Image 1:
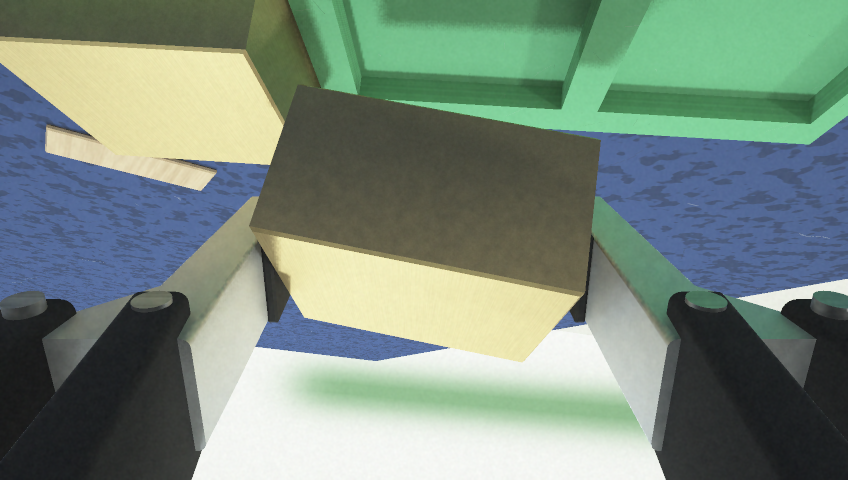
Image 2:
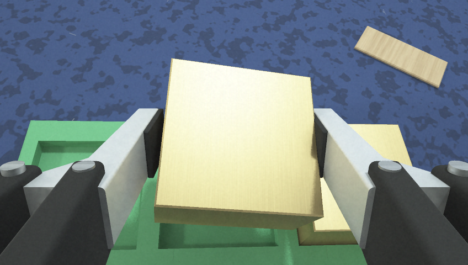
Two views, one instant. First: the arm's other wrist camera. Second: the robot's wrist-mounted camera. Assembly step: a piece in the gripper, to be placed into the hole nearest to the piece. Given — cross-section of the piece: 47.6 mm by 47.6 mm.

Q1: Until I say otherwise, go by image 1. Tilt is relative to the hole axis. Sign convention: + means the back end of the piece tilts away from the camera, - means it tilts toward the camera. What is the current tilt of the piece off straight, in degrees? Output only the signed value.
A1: -6.3
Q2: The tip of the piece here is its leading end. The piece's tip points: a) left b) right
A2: b
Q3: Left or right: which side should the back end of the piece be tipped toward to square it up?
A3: Right
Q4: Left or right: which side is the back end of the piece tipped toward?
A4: Left
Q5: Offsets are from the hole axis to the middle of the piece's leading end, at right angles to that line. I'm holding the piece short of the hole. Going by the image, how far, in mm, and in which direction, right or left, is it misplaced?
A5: 1.9 mm, left
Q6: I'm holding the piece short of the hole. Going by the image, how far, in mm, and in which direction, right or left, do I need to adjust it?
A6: 1.9 mm, right
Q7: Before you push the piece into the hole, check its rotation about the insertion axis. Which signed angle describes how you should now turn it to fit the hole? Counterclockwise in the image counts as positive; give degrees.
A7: +2.5°
